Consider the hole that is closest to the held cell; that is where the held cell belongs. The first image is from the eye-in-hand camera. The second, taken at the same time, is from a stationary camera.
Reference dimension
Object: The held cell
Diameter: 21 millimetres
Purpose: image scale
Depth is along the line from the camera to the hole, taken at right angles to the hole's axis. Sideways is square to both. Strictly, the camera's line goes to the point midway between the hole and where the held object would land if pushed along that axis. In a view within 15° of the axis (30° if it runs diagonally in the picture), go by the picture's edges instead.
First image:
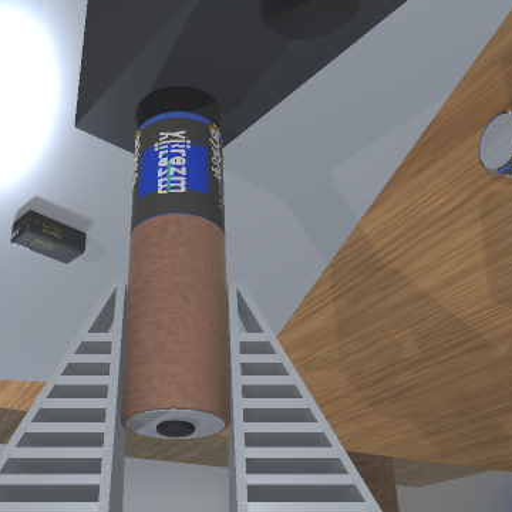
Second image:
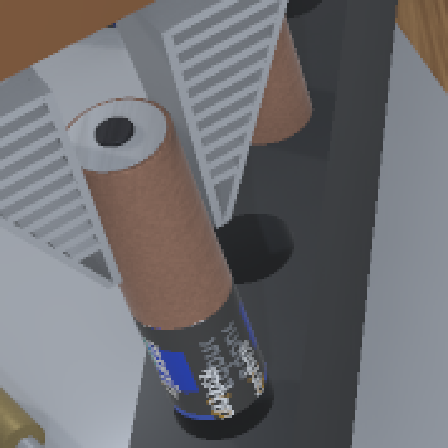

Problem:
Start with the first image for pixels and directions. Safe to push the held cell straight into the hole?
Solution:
No. Shift the held cell 1 mm closer to the camera. Then push it straight in.
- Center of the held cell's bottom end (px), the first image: (178, 141)
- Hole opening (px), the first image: (179, 117)
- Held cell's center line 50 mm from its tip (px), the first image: (176, 329)
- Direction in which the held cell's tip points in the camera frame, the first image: [0.00, -0.88, 0.48]
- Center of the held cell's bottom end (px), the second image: (218, 382)
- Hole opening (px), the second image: (224, 400)
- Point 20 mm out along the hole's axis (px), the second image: (199, 338)
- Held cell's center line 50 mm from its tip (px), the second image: (147, 212)
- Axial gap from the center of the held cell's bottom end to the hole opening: 7 mm
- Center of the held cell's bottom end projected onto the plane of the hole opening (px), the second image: (226, 402)
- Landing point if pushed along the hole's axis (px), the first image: (179, 120)
